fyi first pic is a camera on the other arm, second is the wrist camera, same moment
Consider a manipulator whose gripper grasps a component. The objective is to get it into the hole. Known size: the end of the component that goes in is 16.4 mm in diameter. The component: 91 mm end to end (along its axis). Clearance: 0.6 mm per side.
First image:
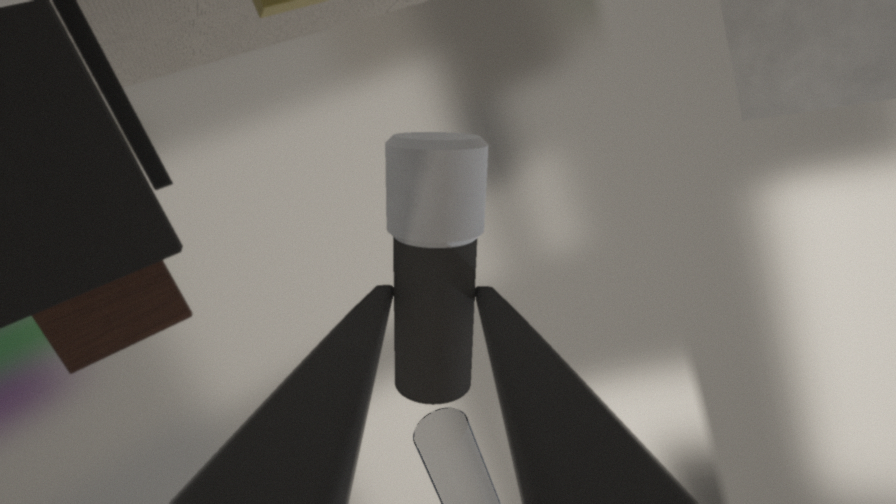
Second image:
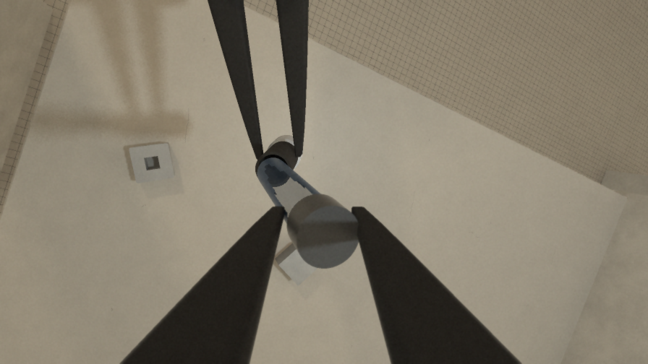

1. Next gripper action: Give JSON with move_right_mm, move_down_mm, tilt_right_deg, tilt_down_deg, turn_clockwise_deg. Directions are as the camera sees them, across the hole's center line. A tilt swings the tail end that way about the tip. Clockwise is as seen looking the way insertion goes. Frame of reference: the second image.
{"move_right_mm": -1.8, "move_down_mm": 1.6, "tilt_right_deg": -20, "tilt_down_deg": 1, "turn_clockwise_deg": 0}
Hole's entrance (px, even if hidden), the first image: (432, 381)
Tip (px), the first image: (439, 426)
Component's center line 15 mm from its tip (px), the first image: (455, 465)
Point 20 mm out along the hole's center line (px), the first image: (431, 441)
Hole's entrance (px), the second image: (273, 169)
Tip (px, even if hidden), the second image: (272, 172)
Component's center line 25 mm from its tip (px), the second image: (282, 183)
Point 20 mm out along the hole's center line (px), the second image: (266, 178)
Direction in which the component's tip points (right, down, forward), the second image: [-0.31, -0.23, 0.92]
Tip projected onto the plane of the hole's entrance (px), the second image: (276, 167)
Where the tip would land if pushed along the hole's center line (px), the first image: (440, 383)
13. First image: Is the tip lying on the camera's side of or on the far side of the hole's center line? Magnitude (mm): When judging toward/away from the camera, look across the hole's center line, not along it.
1.3 mm to the camera's side
